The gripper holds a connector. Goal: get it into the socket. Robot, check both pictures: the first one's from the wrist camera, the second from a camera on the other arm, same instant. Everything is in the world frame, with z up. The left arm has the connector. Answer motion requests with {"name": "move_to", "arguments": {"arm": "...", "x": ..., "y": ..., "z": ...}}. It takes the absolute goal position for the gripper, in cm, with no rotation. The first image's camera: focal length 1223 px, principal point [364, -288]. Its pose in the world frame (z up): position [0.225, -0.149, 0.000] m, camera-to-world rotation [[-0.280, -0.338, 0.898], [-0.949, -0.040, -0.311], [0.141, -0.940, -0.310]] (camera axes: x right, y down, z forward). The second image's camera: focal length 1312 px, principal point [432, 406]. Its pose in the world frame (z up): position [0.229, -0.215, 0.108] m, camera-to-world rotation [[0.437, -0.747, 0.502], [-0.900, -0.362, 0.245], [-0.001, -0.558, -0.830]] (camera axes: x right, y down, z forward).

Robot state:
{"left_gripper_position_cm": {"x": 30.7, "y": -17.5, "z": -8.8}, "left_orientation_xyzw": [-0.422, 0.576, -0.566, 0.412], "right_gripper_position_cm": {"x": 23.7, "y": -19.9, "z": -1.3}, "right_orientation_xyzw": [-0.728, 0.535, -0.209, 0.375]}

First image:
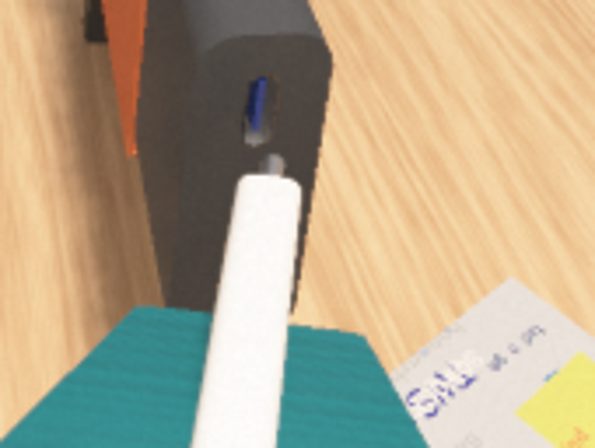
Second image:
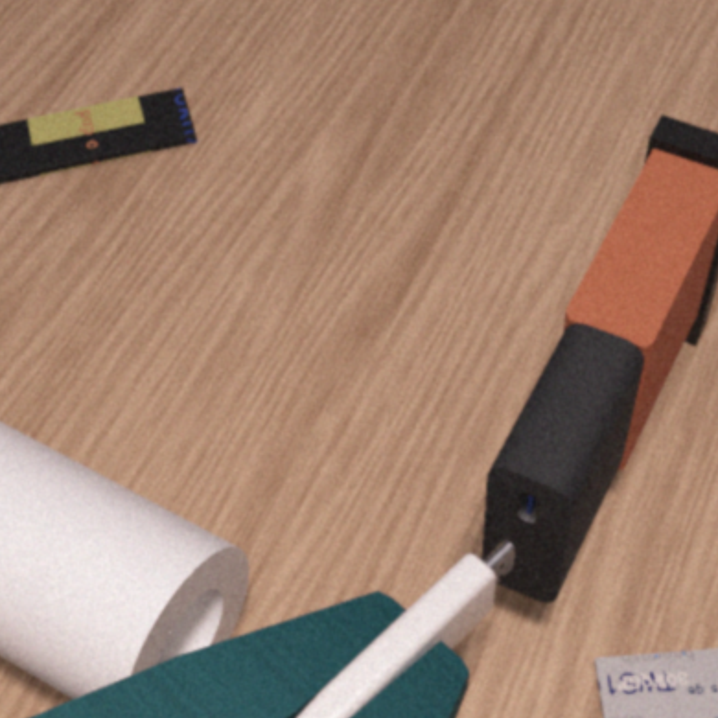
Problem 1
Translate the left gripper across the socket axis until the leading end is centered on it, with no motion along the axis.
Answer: {"name": "move_to", "arguments": {"arm": "left", "x": 30.7, "y": -17.5, "z": -8.4}}
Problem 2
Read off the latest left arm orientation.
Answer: [-0.422, 0.576, -0.566, 0.412]
